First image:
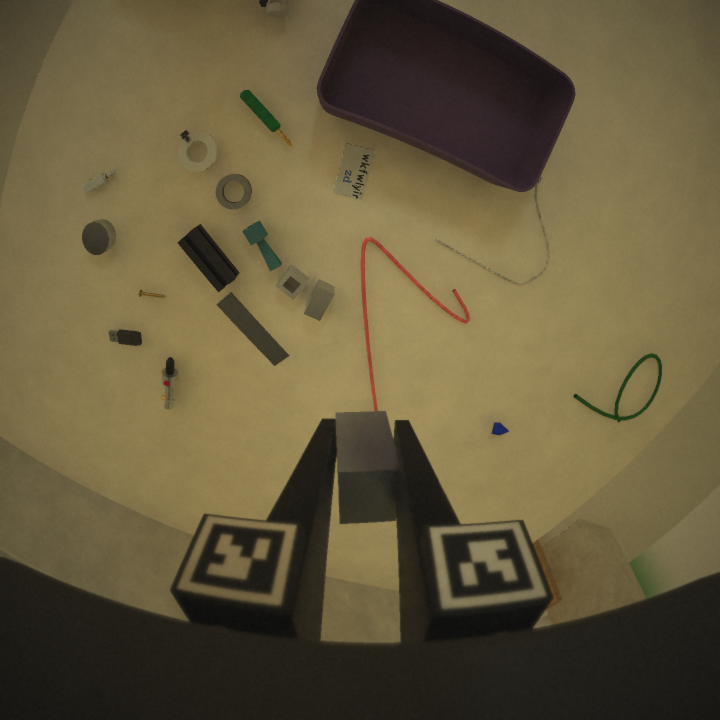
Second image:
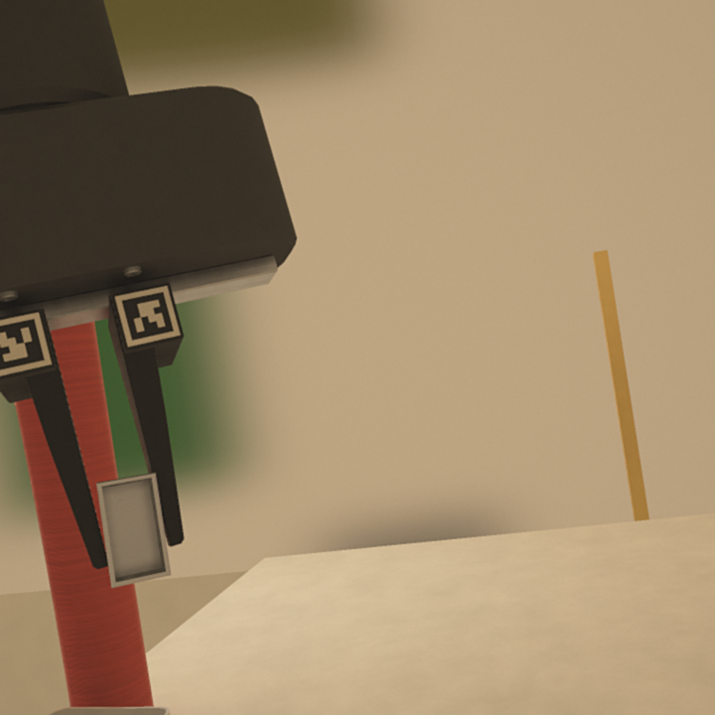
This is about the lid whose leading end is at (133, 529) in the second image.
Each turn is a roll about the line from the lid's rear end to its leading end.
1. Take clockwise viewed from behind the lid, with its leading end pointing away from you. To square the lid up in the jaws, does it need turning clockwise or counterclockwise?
clockwise
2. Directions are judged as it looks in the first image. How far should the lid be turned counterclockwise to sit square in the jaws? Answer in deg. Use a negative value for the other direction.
-6
